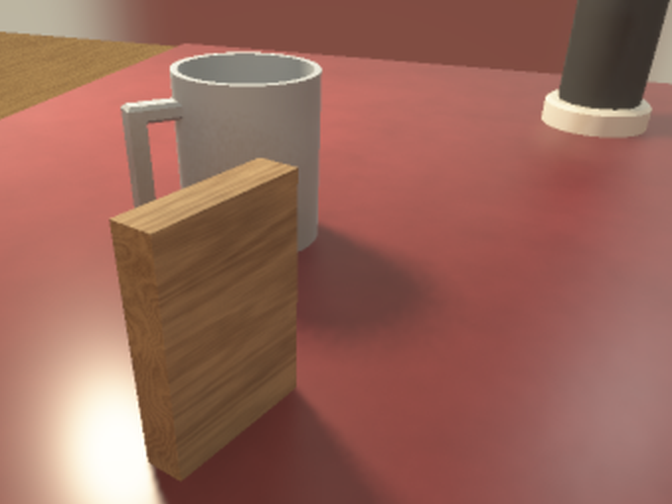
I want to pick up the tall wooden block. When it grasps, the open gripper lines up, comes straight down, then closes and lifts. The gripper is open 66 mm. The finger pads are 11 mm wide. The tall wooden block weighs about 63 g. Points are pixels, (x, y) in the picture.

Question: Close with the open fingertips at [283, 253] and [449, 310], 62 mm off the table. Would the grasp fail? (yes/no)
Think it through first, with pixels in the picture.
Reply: Way in: a finger hits the tall wooden block at [291, 167].
Answer: yes
